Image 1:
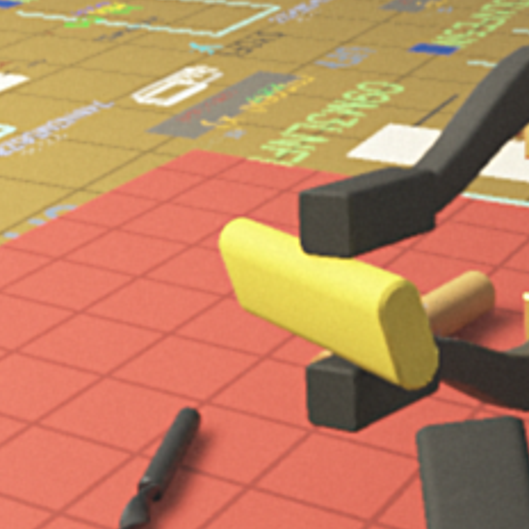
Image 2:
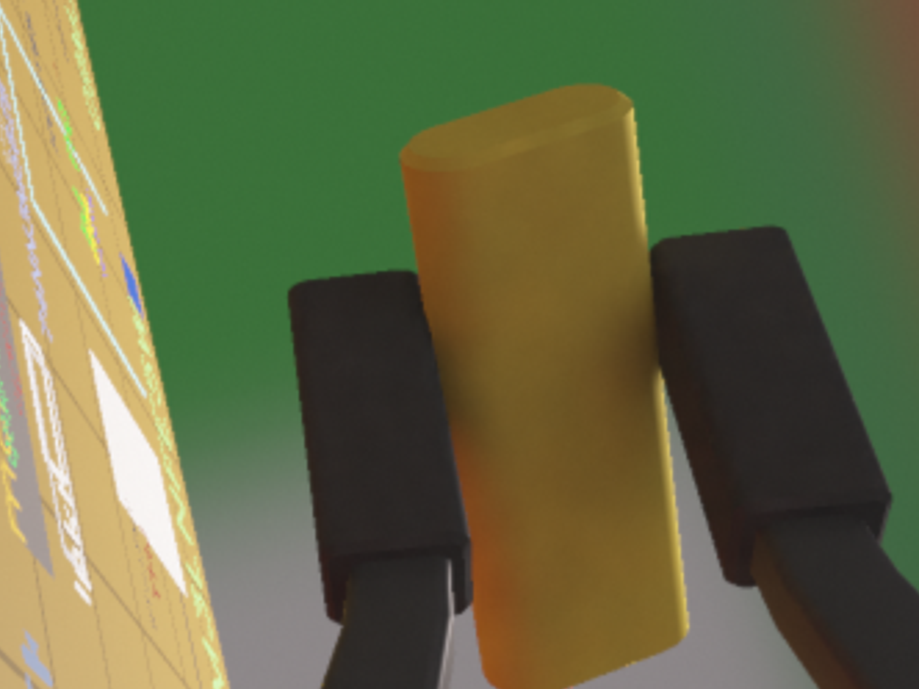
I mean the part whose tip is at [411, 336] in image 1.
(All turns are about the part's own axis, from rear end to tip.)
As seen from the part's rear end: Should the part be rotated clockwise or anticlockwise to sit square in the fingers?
anticlockwise
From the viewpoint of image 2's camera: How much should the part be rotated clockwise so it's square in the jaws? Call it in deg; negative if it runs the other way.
18.9
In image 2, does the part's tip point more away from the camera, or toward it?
toward
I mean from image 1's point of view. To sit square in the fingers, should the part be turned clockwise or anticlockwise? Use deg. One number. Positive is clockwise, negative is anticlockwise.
18.9
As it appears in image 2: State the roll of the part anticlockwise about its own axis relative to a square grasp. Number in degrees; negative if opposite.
18.9
